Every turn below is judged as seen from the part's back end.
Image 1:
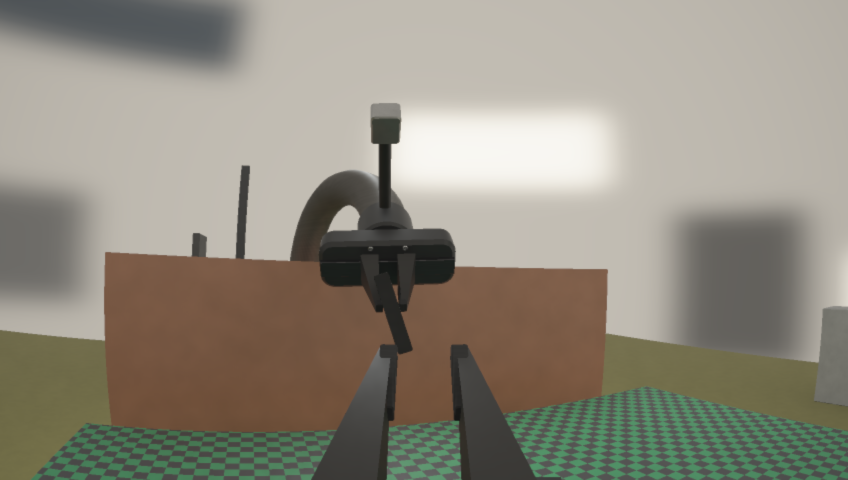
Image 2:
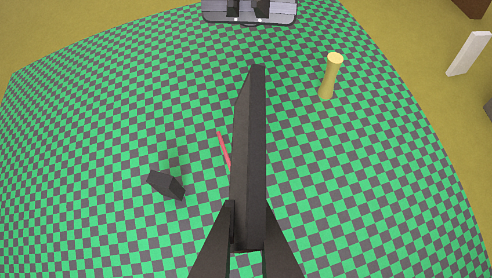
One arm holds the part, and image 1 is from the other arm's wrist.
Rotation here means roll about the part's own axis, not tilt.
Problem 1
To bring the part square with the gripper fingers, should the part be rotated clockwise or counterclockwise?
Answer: counterclockwise
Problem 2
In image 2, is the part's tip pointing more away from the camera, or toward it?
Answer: away
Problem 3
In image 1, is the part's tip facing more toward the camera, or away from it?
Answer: toward
